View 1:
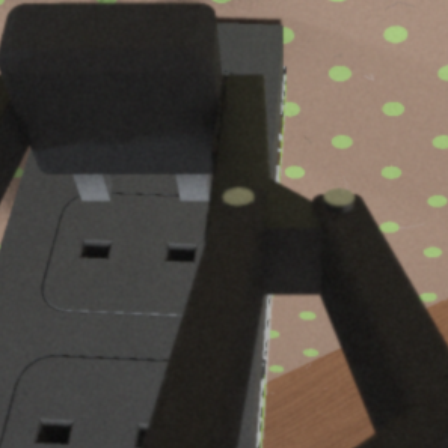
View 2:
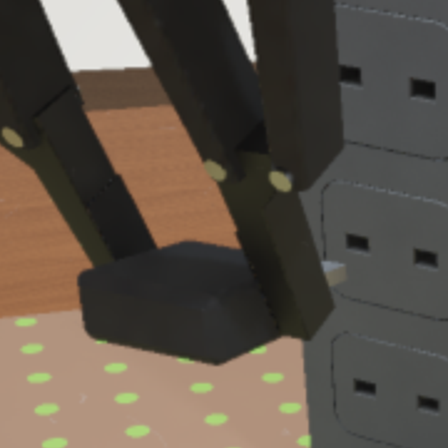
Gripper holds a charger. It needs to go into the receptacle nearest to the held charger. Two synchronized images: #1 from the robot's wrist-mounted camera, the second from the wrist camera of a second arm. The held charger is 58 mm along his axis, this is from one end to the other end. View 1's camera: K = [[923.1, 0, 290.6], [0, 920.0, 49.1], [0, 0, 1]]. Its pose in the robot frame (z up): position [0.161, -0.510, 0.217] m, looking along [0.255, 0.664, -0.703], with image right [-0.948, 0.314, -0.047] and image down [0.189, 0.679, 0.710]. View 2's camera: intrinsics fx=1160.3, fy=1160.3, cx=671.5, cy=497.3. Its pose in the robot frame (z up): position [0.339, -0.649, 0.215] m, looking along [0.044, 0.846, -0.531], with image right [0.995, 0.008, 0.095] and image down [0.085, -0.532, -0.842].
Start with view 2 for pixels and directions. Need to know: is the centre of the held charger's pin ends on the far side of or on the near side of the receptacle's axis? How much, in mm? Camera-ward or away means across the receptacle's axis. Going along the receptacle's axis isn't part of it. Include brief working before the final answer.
View 2: tip at [300, 263], receptacle at [391, 251]
View 1: tip at [146, 194], receptacle at [138, 250]
Let g be the gap along the axis, d the offset away from view 2's camera, and s the offset downward in view 2
s ≈ -9.1 mm
In view 2 it looks 21.7 mm out along the axis: 0.6 g + 0.8 d + 0.02 s = 21.7
In view 1 it looks 4.4 mm across the axis (right is positive): 0.96 d - 0.27 s = 4.4
Solving: g = 33.8 mm, d = 2.0 mm
Answer: 2.0 mm to the far side
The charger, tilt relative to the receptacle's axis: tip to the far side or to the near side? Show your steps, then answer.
Tip at [300, 263]
50 mm back along its center line: [168, 311]
If it were straight, that would be at [171, 332]
The difference has a component of 8.7 px to the near side
At about 3.15 px/mm, that's 8.7 / 3.15 = 2.8 mm
Its back end leans asin(2.8 / 50) = 3° that way, so its tip points to the far side
Answer: Far side
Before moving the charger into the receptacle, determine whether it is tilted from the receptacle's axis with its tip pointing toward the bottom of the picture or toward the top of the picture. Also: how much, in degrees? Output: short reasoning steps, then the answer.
Tip at [300, 263]
50 mm back along its center line: [168, 311]
If it were straight, that would be at [171, 332]
The difference has a component of 19.7 px toward the top of the picture
At about 4.71 px/mm, that's 19.7 / 4.71 = 4.2 mm
Its back end leans asin(4.2 / 50) = 5° that way, so its tip points toward the bottom of the picture
Answer: 5 degrees down
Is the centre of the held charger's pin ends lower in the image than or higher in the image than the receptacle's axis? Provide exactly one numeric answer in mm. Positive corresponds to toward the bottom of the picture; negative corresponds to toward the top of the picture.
-9.1
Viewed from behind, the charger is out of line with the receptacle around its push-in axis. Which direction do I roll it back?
Clockwise
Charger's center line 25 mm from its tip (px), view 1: [131, 132]
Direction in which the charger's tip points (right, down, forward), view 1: [0.00, 0.63, 0.78]
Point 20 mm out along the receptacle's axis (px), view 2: [353, 274]
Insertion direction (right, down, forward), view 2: [0.32, -0.48, 0.82]
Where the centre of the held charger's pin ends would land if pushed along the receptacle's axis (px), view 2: [369, 226]
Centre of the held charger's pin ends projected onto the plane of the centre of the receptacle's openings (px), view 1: [161, 273]
